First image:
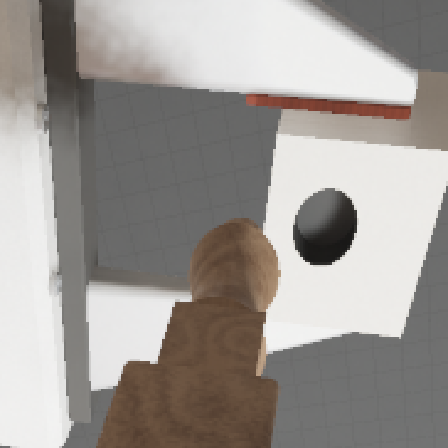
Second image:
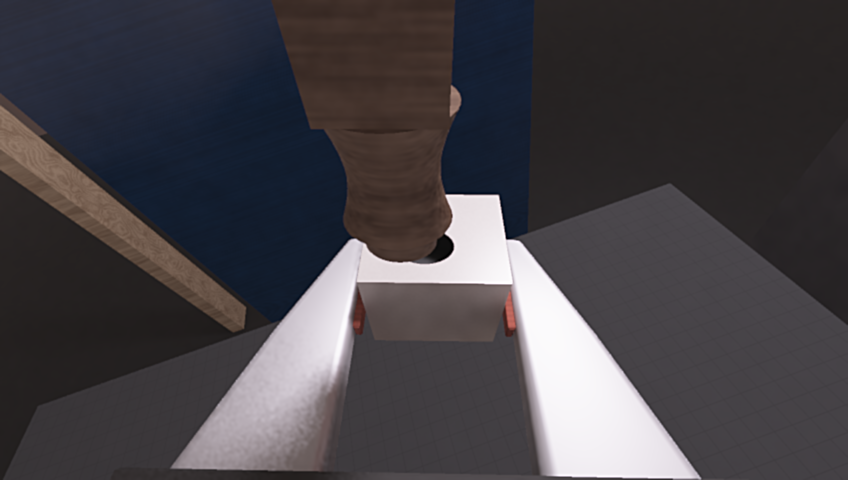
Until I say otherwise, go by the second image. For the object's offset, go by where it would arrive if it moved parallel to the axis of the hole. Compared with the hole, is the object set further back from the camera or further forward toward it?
Further forward

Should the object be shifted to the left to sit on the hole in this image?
No

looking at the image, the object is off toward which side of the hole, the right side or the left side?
the left side
